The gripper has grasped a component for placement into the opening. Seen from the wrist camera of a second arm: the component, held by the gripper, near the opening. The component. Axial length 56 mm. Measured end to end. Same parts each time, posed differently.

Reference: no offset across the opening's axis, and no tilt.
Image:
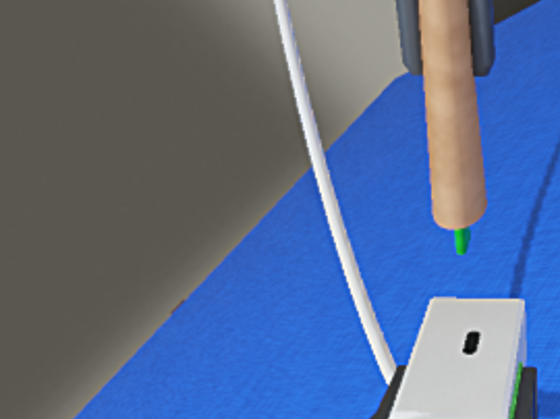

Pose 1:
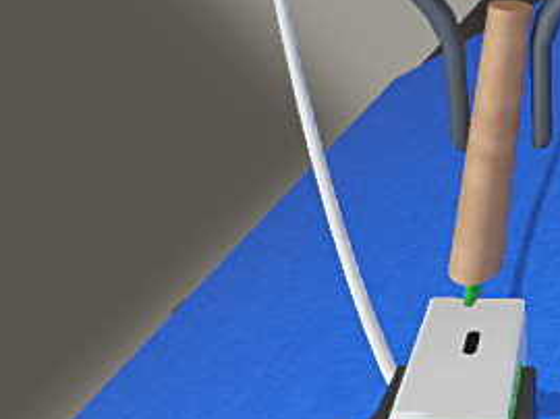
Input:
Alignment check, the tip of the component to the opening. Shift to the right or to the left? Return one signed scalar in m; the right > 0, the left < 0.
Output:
-0.0009
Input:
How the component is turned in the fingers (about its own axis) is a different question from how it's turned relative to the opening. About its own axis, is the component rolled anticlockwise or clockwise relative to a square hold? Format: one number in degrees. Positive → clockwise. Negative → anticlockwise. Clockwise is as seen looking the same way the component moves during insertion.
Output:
21
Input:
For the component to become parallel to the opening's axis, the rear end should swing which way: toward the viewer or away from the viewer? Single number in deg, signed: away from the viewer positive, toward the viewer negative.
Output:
0
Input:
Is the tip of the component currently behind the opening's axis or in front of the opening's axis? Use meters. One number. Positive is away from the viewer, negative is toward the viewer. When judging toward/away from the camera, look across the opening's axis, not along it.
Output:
0.0042

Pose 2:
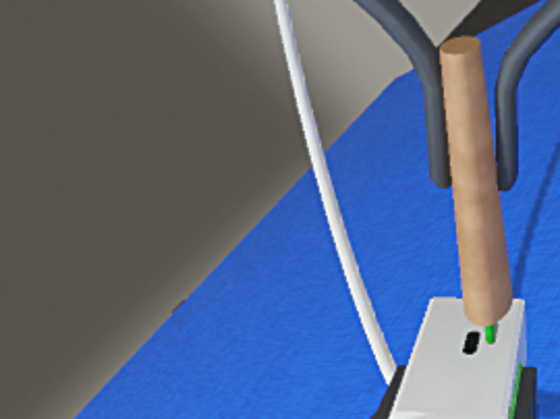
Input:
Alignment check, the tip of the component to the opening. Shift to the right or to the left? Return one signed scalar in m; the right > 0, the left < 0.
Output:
-0.0041
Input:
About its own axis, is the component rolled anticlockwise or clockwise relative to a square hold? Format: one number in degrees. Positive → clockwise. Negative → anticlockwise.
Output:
-1

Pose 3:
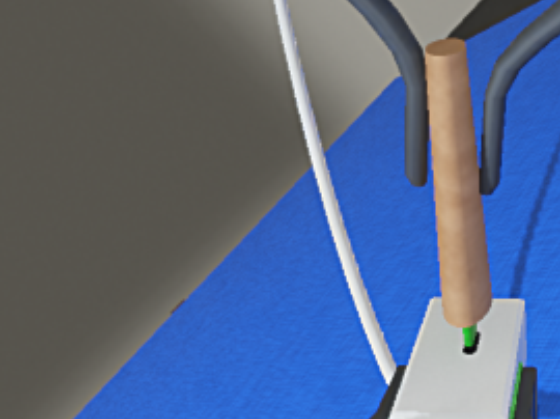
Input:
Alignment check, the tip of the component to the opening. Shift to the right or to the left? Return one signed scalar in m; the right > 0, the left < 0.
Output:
0.0001
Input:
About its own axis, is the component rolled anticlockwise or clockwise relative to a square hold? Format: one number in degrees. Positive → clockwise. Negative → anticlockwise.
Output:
0
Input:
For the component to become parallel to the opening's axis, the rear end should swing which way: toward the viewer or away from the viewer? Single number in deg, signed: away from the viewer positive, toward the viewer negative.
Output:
0
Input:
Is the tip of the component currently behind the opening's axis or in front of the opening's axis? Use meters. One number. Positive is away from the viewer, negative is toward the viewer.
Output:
0.0004

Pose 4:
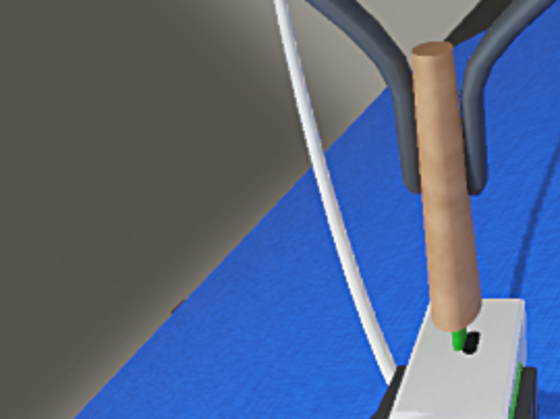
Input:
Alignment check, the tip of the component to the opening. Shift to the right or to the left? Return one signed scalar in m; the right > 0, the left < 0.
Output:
0.0022
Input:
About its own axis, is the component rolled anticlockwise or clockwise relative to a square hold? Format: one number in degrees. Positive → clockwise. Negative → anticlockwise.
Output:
0
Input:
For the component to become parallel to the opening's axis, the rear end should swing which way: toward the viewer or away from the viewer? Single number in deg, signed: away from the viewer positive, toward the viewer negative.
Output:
-2
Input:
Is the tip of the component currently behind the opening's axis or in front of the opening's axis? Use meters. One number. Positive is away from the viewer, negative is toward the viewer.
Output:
-0.0007

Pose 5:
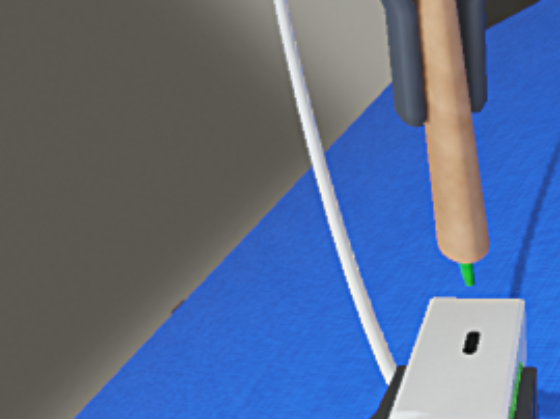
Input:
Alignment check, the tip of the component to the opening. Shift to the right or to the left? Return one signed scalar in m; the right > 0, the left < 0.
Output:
-0.0003
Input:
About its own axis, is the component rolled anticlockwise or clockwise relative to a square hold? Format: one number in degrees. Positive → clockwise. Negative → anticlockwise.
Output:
24
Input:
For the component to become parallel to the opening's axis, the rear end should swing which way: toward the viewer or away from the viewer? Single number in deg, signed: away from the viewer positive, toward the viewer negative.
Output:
0
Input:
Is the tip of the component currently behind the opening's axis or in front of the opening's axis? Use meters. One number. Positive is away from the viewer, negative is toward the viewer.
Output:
0.0015
